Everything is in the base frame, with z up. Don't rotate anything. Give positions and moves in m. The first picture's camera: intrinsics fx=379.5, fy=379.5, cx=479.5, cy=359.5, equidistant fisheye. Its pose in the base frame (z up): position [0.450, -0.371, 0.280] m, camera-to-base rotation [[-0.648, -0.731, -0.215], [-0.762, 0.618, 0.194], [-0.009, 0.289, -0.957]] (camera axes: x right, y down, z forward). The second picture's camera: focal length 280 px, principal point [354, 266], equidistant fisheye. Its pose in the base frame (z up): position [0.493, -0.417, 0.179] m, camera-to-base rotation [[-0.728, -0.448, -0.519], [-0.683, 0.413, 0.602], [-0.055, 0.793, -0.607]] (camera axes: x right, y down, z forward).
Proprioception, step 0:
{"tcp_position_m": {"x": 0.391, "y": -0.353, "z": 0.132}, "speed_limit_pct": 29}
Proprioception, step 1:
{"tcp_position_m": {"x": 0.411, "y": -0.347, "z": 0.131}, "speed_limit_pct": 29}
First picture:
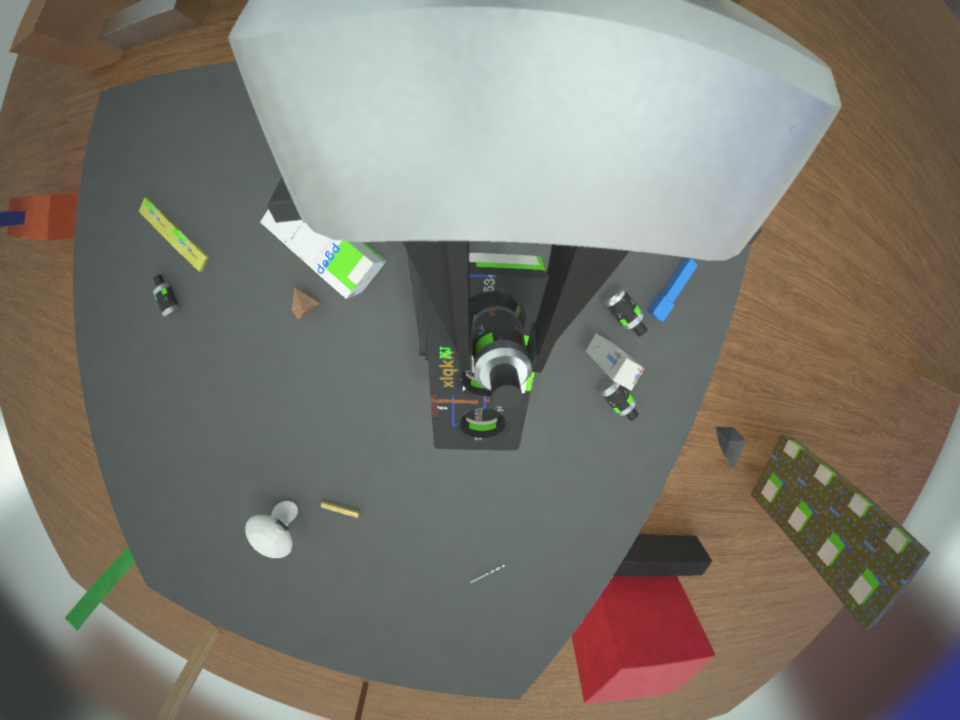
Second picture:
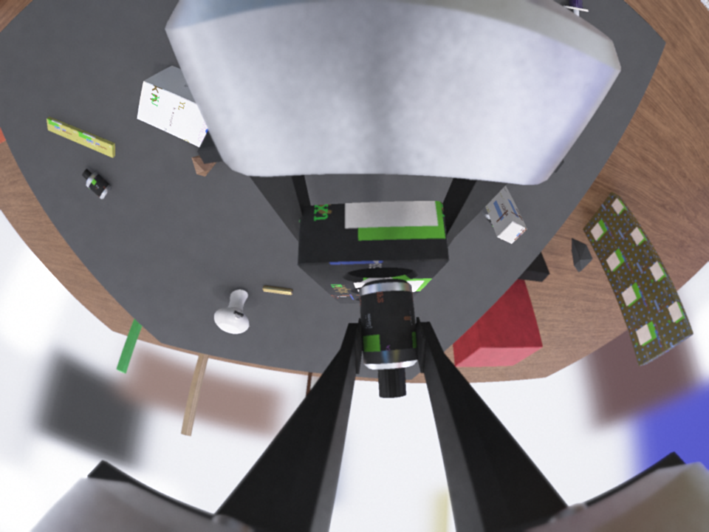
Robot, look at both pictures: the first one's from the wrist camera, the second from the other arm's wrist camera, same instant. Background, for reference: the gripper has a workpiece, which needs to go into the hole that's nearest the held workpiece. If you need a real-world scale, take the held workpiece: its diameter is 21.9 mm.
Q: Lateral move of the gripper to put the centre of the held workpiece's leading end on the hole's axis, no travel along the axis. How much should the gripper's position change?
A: {"x": 0.002, "y": 0.001, "z": 0.000}
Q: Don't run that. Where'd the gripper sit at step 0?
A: {"x": 0.391, "y": -0.353, "z": 0.132}
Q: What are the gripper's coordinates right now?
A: {"x": 0.411, "y": -0.347, "z": 0.131}
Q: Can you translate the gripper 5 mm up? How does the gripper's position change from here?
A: {"x": 0.000, "y": 0.000, "z": 0.005}
